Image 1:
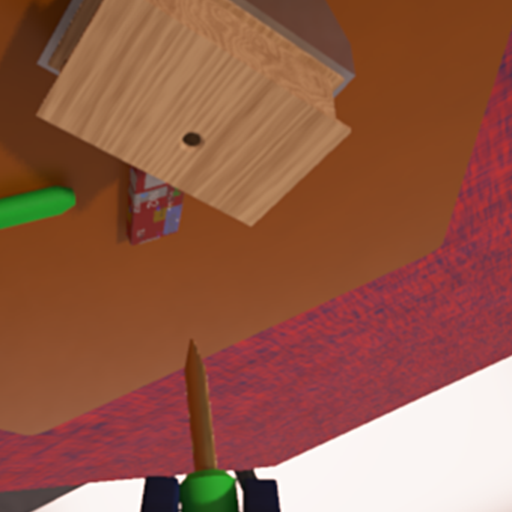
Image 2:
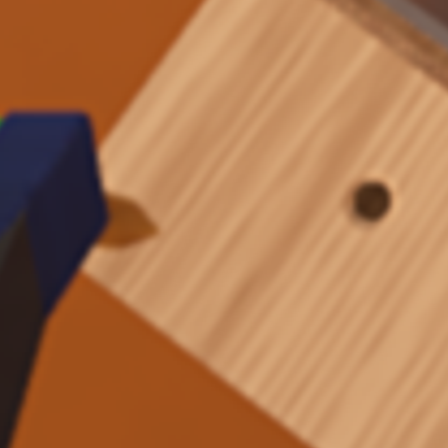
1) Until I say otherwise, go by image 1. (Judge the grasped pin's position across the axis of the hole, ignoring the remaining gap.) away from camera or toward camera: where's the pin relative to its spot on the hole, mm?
away from camera, 4 mm
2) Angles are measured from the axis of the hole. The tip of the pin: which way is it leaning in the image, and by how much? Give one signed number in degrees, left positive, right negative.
7.7°
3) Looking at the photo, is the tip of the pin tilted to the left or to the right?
To the left.
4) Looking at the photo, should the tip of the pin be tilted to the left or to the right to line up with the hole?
To the right.
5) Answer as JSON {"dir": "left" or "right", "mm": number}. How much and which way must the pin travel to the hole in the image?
{"dir": "left", "mm": 2}
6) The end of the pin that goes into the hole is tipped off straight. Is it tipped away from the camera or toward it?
toward
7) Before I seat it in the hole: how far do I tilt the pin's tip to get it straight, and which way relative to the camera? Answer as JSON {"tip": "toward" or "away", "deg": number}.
{"tip": "away", "deg": 12.1}
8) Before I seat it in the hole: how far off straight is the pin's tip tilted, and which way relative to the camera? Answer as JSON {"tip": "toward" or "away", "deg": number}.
{"tip": "toward", "deg": 12.1}
